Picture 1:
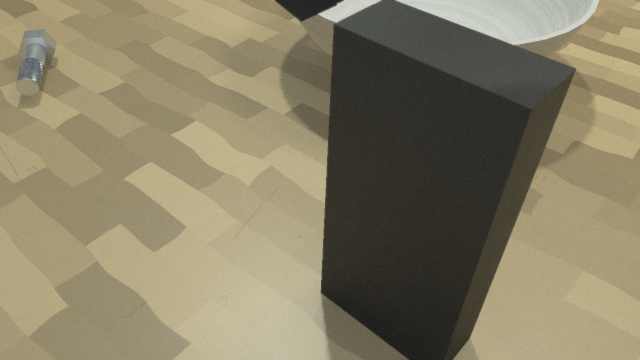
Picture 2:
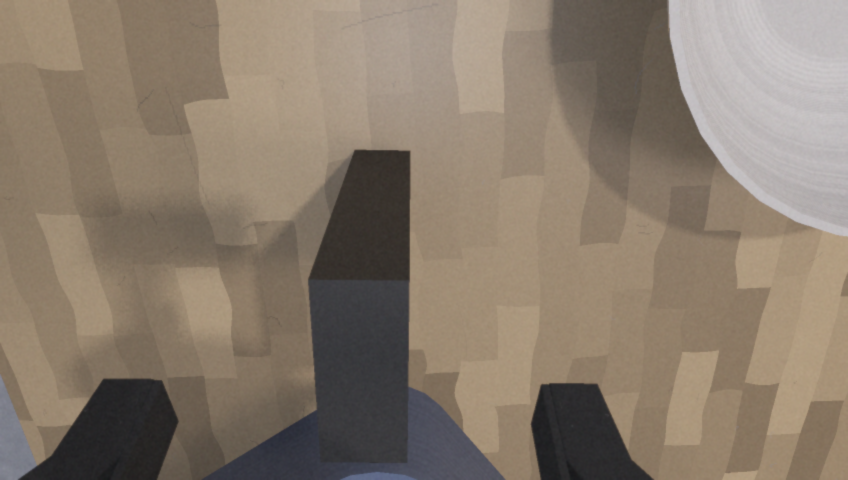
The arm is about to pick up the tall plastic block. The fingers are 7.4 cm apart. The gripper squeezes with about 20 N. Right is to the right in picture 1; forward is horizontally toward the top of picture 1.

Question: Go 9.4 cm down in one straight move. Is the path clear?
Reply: No.
